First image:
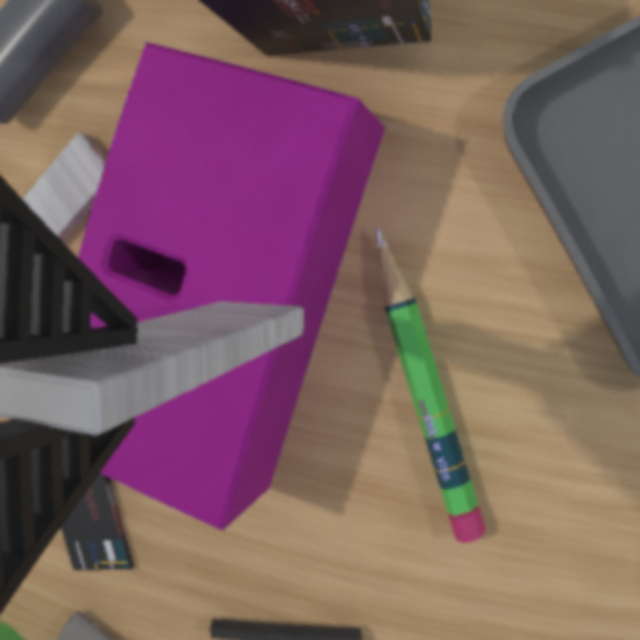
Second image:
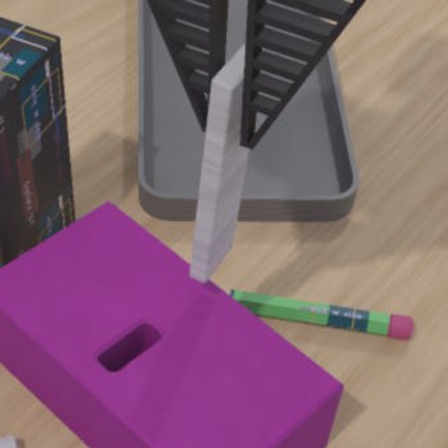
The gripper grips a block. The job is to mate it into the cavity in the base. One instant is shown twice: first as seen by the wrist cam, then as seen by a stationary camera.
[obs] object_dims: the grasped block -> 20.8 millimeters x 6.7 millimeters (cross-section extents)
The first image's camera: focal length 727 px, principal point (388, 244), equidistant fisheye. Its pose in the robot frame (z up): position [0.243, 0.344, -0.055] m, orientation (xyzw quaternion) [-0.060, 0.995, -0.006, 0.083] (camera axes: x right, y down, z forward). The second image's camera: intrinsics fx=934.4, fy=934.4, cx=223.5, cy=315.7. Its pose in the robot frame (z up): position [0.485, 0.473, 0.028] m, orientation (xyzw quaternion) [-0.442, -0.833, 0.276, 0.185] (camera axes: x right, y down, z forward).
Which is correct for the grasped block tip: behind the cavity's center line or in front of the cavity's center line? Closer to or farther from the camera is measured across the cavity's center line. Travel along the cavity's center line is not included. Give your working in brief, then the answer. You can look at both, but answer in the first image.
The first image: tip at (260, 317), cavity at (143, 266)
The second image: tip at (211, 261), cavity at (129, 344)
Let g be the gap along the axis, d the offset away from the first image's camera, and s the offset downward in the first image
s ≈ 15.1 mm
In the first image it looks -26.7 mm out along the axis: 0.48 g + 0.87 d - 0.07 s = -26.7
In the second image it looks 28.1 mm out along the axis: 0.6 g - 0.73 d - 0.34 s = 28.1
Solving: g = 11.7 mm, d = -35.9 mm
=> In front
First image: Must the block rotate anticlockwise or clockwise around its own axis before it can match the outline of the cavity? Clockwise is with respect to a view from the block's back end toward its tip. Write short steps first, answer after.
Across its tip, its midline runs from (260, 328) to (261, 307)
Matched to the cavity, that would run from (257, 328) to (263, 307)
So it's rolled about 16° anticlockwise
=> Clockwise
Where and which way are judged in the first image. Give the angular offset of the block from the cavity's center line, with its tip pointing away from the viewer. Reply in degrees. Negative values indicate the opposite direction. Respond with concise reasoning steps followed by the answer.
Tip at (260, 317)
50 mm back along its center line: (157, 354)
If it were straight, that would be at (161, 339)
The difference has a component of 5.1 px away from the viewer
At about 5.27 px/mm, that's 5.1 / 5.27 = 1.0 mm
Its back end leans asin(1.0 / 50) = 1° that way, so its tip points toward the viewer
=> -1
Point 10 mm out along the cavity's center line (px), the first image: (124, 266)
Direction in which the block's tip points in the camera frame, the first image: [0.18, -0.03, 0.98]
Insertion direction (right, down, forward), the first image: [0.16, 0.02, 0.99]
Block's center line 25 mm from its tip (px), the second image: (218, 212)
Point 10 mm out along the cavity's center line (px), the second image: (129, 326)
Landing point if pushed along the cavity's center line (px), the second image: (209, 283)
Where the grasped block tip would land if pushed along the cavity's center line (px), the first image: (277, 314)
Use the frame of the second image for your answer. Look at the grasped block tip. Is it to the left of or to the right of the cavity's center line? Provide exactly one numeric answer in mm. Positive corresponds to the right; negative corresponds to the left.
26.8
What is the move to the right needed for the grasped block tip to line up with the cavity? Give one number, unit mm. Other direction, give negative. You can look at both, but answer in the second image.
-26.8
